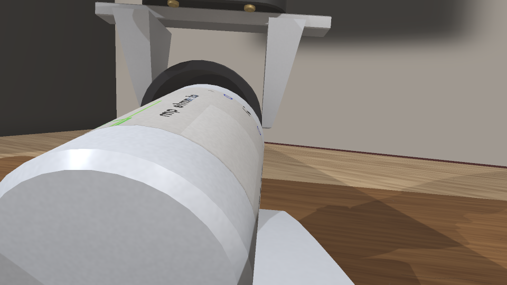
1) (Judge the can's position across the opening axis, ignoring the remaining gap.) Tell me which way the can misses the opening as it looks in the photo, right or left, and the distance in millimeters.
Right, 5.2 millimeters
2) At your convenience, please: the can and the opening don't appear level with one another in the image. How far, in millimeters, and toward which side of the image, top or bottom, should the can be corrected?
Toward the top, 5.0 mm
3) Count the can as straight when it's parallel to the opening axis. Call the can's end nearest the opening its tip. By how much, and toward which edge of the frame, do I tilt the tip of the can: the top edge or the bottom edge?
10° toward the bottom edge
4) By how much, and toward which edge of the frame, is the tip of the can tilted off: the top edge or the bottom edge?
10° toward the top edge
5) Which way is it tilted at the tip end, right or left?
right
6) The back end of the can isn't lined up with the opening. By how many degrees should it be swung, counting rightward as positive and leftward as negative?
+3°
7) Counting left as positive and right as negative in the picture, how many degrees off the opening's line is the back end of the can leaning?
3°
